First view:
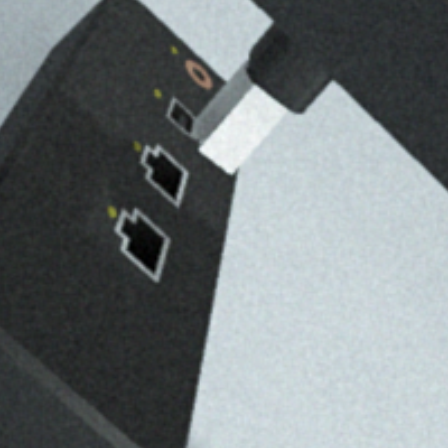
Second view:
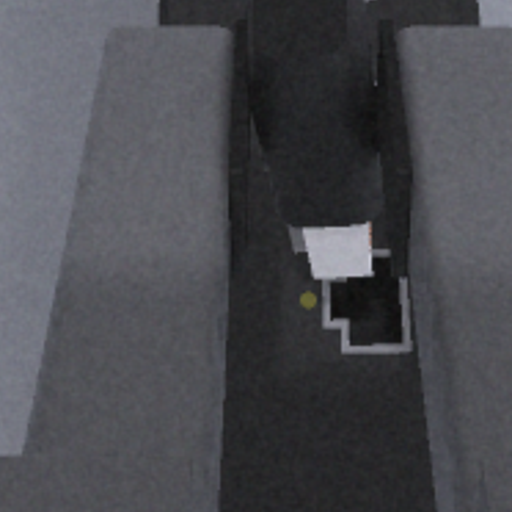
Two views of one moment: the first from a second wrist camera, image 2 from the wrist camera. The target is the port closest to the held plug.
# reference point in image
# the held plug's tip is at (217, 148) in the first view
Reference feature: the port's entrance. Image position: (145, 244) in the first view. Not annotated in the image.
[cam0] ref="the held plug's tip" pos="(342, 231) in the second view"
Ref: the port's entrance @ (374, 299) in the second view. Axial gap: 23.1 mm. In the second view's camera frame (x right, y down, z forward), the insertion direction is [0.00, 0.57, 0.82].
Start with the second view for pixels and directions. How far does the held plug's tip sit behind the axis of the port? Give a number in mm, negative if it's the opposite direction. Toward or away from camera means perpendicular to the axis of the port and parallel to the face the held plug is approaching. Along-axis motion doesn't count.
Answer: -1

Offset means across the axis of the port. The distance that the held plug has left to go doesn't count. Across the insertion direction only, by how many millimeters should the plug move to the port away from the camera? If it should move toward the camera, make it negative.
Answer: +1 mm

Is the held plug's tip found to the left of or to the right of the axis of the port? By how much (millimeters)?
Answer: 5 mm left

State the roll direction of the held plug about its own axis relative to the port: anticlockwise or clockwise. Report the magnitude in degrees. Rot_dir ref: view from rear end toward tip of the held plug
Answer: 1° clockwise

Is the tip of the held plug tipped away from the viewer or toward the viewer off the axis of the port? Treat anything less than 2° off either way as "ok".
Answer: toward

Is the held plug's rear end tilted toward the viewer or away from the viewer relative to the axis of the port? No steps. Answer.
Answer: away

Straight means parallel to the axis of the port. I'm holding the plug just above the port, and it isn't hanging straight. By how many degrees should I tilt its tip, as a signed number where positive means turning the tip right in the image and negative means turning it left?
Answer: -7°

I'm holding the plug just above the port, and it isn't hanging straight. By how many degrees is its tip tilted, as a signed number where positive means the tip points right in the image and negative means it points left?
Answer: 7°
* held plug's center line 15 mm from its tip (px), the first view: (274, 82)
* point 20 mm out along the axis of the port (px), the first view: (225, 176)
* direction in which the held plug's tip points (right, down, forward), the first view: [-0.59, 0.74, 0.32]
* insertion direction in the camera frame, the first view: [-0.67, 0.64, 0.36]
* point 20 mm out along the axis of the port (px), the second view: (382, 235)
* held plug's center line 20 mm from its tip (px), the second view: (325, 142)
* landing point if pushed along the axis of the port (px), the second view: (336, 305)
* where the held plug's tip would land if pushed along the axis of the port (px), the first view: (124, 228)

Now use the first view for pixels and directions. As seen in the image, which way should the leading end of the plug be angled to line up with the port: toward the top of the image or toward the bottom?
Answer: top
